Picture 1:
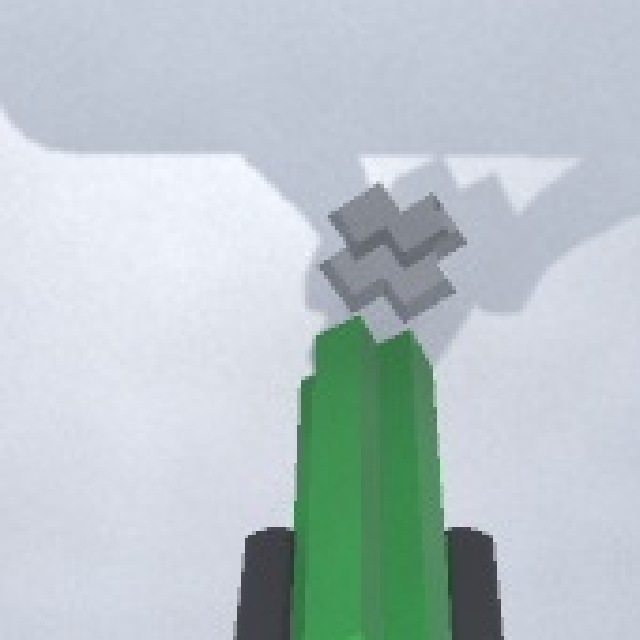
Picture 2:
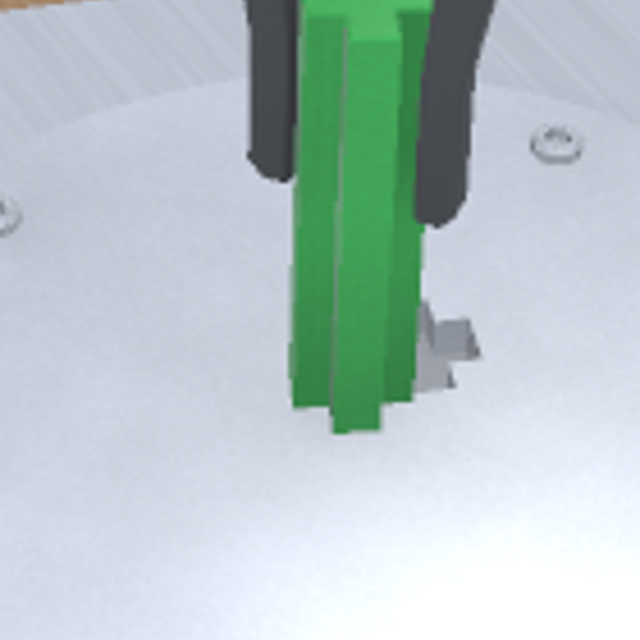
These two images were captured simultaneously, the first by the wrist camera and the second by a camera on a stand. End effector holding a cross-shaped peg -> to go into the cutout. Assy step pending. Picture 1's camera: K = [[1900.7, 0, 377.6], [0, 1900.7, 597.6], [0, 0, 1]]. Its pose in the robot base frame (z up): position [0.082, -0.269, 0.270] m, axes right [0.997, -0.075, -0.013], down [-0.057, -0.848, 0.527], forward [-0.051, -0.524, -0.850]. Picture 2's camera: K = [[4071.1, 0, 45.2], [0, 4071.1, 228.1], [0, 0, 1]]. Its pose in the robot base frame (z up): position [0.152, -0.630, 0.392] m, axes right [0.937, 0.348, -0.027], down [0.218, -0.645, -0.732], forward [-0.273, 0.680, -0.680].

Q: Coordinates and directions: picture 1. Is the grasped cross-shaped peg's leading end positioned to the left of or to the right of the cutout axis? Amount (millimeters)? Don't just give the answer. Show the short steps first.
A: Tip at (366, 372), cutout at (392, 254)
Gap along the axis ≈ 3.1 mm
Pushed straight in, it lands at (367, 359)
Its miss has a component of 21.6 px to the left
Scale that way ≈ 10.11 px/mm
Offset = 21.6 / 10.11 = 2.1 mm
=> 2.1 mm left

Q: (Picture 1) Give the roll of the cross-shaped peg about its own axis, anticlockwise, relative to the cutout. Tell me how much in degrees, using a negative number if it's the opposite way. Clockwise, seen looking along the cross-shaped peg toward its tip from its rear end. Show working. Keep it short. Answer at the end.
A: Across its tip, its midline runs from (312, 398) to (421, 347)
Matched to the cutout, that would run from (316, 403) to (418, 341)
So it's rolled about 6° clockwise
=> -6

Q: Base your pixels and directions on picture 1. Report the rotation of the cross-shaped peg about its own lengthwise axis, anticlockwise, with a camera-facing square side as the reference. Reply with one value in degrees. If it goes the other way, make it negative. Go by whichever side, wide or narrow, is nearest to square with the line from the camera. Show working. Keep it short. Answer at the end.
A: Across its tip, its midline runs from (312, 398) to (421, 347)
Square to the camera, that would run from (304, 373) to (428, 372)
So it's rolled about 27° anticlockwise
=> 27

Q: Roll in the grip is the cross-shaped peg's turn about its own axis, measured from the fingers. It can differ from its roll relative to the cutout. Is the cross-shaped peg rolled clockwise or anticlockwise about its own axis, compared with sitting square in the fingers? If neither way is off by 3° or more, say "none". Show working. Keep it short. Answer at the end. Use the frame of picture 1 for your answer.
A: Across its tip, its midline runs from (312, 398) to (421, 347)
Square in the fingers, that would run from (304, 373) to (428, 372)
So it's rolled about 28° anticlockwise
=> Anticlockwise

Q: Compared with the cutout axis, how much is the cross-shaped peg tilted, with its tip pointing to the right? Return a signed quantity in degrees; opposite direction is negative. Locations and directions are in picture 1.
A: -1

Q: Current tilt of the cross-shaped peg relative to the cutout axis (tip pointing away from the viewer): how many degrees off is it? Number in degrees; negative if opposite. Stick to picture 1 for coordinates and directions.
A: -2

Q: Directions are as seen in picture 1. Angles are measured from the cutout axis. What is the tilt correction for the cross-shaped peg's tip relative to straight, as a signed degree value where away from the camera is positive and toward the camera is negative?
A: +2°

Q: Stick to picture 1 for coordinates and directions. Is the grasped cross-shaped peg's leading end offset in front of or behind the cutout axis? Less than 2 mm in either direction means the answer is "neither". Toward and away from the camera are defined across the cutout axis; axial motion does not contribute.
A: Behind

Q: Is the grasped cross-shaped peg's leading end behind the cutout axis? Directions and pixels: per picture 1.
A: Yes
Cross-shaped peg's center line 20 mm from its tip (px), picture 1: (367, 475)
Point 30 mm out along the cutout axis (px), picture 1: (389, 387)
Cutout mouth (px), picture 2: (411, 346)
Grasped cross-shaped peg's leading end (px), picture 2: (350, 389)
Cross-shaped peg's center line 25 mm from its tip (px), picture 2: (358, 216)
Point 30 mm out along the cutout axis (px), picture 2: (422, 129)
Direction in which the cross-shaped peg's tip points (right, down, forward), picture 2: [0.02, 0.70, 0.71]
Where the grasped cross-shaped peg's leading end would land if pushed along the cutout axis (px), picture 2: (349, 410)

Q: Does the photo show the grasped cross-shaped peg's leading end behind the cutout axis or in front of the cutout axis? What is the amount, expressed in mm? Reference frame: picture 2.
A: 9.7 mm in front

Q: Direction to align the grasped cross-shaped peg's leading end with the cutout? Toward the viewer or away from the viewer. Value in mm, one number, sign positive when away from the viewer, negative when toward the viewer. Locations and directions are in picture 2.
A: 9.7

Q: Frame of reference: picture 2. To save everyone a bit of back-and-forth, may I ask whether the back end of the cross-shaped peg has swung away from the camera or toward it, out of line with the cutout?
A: Toward

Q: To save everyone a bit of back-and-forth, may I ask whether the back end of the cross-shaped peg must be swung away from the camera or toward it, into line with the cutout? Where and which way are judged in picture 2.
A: Away
